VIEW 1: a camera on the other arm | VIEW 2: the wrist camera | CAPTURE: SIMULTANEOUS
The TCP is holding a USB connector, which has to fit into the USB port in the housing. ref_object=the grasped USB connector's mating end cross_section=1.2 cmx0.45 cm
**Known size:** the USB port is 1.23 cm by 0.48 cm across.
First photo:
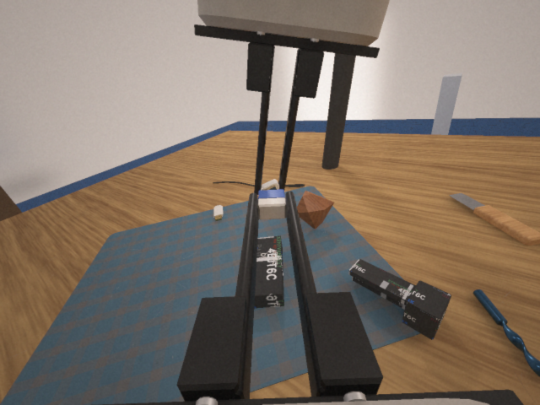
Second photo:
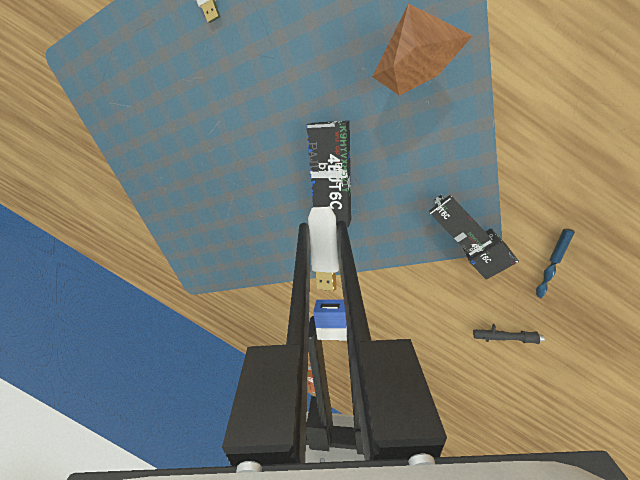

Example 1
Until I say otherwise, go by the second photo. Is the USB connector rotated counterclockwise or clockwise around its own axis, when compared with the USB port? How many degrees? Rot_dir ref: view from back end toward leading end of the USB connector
Clockwise, 22 degrees
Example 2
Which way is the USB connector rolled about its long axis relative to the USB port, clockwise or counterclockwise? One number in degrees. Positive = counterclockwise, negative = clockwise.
-22
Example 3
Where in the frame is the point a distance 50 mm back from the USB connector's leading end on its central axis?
[321, 209]
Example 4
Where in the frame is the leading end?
[326, 289]
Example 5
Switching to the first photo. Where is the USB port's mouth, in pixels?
[271, 196]
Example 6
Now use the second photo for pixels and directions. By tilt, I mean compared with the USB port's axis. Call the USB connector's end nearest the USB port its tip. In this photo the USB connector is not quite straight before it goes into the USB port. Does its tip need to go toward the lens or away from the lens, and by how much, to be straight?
Away from the lens, 17°
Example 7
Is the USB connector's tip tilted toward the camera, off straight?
Yes.
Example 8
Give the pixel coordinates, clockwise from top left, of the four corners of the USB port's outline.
[321, 303], [339, 303], [339, 308], [320, 308]
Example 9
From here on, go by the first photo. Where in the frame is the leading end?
[270, 191]
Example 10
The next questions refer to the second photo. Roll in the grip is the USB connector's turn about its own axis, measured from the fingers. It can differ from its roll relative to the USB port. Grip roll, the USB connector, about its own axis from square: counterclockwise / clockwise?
Clockwise
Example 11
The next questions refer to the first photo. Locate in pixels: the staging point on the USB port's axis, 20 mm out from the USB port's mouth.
[271, 186]
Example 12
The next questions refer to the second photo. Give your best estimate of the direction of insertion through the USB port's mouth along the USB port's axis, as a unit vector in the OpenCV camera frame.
[0.10, 0.90, 0.42]
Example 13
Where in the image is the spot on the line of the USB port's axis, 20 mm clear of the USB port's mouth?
[327, 279]
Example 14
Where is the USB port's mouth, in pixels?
[330, 305]
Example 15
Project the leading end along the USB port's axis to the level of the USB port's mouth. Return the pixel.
[328, 304]
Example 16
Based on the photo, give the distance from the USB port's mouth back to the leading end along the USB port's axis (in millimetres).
12.0 mm
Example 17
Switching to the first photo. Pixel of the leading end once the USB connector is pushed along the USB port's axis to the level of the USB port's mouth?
[270, 198]
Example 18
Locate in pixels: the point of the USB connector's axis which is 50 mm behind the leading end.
[269, 184]
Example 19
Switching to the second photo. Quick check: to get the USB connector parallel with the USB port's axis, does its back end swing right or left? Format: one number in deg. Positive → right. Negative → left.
-2
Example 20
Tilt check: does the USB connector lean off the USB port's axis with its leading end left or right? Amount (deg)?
Left, 2 degrees
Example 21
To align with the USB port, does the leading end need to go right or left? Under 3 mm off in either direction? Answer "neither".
neither
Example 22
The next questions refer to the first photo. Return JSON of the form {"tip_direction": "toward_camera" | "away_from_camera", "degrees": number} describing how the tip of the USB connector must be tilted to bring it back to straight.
{"tip_direction": "away_from_camera", "degrees": 18}
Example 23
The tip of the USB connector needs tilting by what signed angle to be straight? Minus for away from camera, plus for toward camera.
-18°
